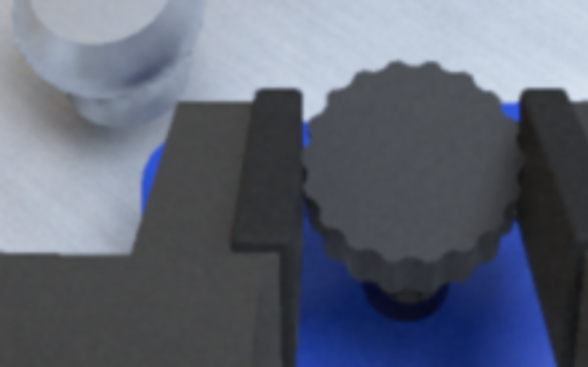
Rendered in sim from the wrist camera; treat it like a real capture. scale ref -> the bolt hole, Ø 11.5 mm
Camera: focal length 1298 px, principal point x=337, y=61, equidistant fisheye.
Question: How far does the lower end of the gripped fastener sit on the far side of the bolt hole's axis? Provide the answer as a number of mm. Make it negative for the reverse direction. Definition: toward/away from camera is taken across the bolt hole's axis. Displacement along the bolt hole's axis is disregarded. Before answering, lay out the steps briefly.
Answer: Bottom at x=409, y=268, bolt hole at x=405, y=280
Gap along the axis ≈ 2.1 mm
Pushed straight in, it lands at x=408, y=274
Its miss has a component of 6.9 px farther from the camera
Scale that way ≈ 7.16 px/mm
Offset = 6.9 / 7.16 = 1.0 mm
Answer: 1.0
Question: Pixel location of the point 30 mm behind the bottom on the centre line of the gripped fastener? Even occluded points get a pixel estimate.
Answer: x=412, y=170
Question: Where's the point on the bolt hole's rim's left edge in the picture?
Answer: x=362, y=274
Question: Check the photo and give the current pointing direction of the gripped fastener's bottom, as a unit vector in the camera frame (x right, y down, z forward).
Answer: [0.04, 0.50, 0.87]
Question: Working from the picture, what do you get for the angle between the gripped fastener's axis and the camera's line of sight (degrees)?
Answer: 21°
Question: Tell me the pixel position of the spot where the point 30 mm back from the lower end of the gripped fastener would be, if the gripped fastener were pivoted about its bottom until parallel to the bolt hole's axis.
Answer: x=423, y=170
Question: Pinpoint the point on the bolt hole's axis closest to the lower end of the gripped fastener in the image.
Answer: x=406, y=275
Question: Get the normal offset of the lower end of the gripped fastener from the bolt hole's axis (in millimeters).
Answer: 1.0 mm
